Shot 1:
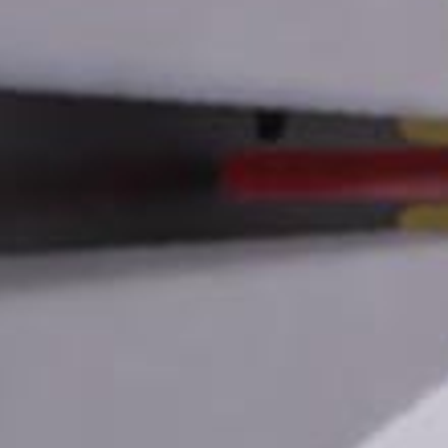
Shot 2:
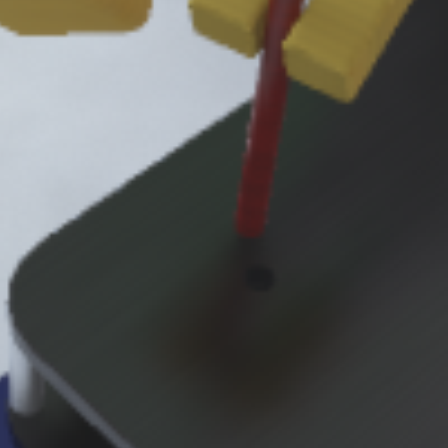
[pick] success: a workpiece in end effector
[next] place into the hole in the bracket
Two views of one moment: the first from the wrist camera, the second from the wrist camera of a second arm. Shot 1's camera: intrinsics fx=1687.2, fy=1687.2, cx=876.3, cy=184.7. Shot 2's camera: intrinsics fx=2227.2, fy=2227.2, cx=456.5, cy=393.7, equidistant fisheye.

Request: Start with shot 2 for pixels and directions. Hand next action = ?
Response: Swing the workpiece's tail end 5° toward the viewer, pivoting on its tip. Move the workpiece 2.5 mm to the right and 6.8 mm toward the viewer. Then push it straight in.
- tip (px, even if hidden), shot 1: (235, 172)
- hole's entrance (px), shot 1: (268, 118)
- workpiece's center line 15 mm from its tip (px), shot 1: (361, 173)
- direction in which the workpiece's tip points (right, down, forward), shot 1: [-0.87, -0.01, 0.50]
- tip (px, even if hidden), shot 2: (248, 228)
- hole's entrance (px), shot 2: (259, 278)
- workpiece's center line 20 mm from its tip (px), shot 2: (265, 126)
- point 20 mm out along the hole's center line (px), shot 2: (275, 187)
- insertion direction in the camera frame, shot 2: [-0.17, 0.53, 0.83]
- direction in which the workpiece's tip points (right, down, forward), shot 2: [-0.18, 0.60, 0.78]
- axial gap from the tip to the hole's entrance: 1.5 mm
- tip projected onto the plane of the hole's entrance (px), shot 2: (247, 235)
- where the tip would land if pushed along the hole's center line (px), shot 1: (221, 173)
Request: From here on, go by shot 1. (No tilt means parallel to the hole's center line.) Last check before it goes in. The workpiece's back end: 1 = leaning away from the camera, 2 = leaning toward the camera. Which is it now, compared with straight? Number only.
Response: 2
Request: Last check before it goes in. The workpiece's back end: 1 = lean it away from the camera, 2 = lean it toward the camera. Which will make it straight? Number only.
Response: 1
